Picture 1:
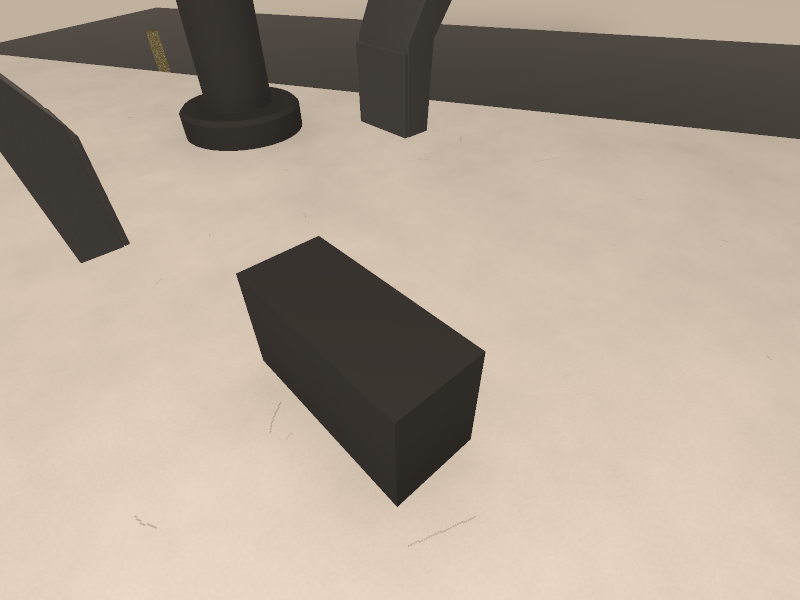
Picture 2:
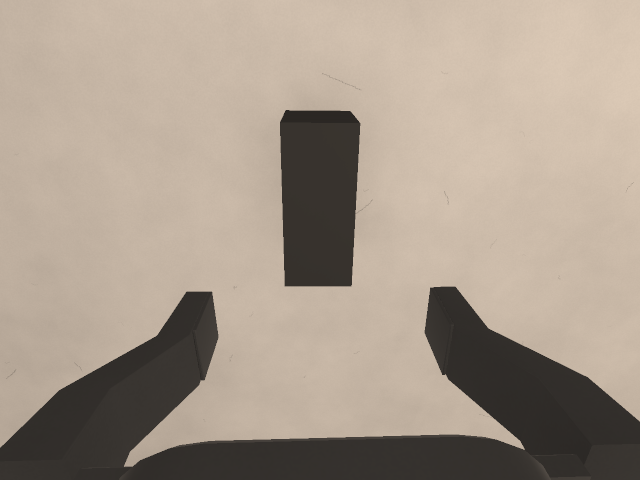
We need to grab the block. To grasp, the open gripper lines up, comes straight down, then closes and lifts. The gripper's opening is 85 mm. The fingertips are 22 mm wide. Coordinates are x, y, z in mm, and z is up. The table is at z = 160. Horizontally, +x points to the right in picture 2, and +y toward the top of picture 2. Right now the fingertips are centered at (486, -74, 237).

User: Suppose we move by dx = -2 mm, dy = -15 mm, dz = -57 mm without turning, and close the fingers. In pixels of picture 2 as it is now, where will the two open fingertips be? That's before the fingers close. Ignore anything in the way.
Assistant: (236, 276) and (391, 273)

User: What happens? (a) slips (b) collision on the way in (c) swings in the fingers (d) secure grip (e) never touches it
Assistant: d

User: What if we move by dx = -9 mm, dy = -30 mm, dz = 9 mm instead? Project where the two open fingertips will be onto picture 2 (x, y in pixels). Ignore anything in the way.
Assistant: (197, 387) and (403, 382)

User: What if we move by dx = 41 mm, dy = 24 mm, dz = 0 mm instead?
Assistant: (317, 260) and (540, 256)

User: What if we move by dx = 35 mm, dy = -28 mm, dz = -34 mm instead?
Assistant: (304, 319) and (469, 315)

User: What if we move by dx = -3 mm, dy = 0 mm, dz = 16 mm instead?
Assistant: (196, 340) and (429, 335)

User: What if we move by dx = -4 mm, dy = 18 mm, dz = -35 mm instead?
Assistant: (217, 237) and (401, 234)

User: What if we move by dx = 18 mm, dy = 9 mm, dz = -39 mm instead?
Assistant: (269, 251) and (444, 248)

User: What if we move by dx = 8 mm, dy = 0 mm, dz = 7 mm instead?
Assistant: (232, 325) and (452, 320)
